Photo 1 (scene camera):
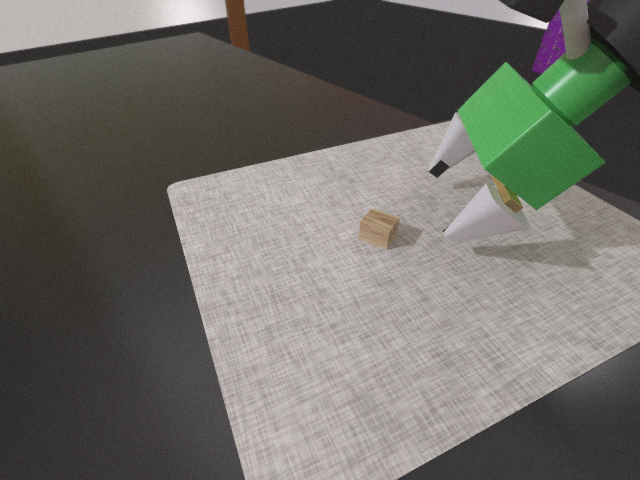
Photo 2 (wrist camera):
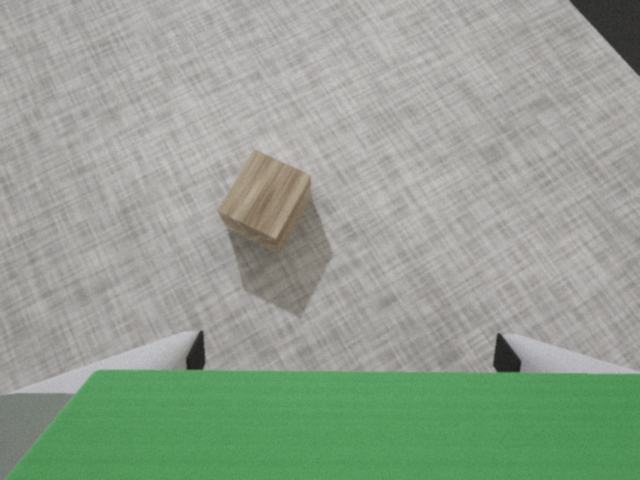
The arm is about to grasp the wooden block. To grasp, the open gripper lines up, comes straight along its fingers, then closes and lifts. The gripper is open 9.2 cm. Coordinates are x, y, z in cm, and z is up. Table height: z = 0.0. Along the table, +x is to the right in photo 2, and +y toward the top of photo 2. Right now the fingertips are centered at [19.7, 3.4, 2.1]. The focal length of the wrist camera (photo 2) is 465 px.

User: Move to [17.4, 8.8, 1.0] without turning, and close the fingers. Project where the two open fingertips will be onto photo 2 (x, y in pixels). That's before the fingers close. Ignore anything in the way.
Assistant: [160, 202] and [405, 204]

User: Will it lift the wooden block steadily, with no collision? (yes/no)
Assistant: yes
